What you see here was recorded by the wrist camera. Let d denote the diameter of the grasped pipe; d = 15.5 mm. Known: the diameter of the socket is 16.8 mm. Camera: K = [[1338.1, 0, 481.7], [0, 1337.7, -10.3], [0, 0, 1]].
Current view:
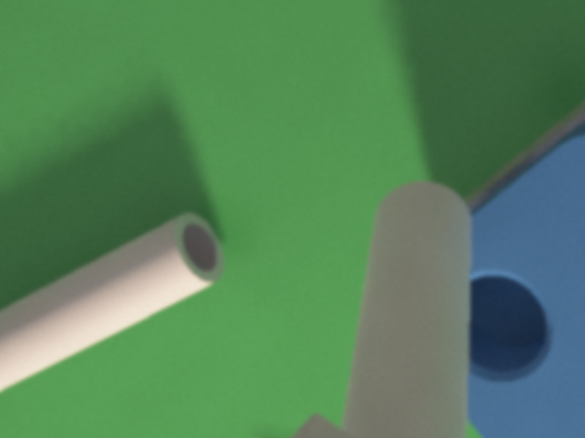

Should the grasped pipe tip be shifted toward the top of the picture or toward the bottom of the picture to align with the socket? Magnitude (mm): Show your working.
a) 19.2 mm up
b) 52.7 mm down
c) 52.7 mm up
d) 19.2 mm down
Leading end at x=423, y=224, socket at x=495, y=326
Gap along the axis ≈ 8.5 mm
Pushed straight in, it lands at x=438, y=209
Its miss has a component of 112.0 px toward the top of the picture
Scale that way ≈ 5.82 px/mm
Offset = 112.0 / 5.82 = 19.2 mm
Answer: d
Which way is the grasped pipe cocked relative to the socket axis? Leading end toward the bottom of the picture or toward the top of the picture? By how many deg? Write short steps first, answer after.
Leading end at x=423, y=224
50 mm back along its center line: x=404, y=427
If it were straight, that would be at x=301, y=343
The difference has a component of 82.4 px toward the bottom of the picture
At about 7.68 px/mm, that's 82.4 / 7.68 = 10.7 mm
Its tail end leans asin(10.7 / 50) = 12° that way, so its leading end points toward the top of the picture
Answer: Up, 12°
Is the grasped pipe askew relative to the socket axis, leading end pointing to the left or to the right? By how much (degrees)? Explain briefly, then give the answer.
Leading end at x=423, y=224
50 mm back along its center line: x=404, y=427
If it were straight, that would be at x=301, y=343
The difference has a component of 94.6 px to the right
At about 7.64 px/mm, that's 94.6 / 7.64 = 12.4 mm
Its tail end leans asin(12.4 / 50) = 14° that way, so its leading end points to the left
Answer: Left, 14°
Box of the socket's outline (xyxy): [447, 277, 545, 375]
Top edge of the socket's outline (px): x=495, y=277
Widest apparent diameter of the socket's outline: 103 px
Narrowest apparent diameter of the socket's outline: 92 px
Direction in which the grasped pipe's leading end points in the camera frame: [0.00, -0.34, 0.94]
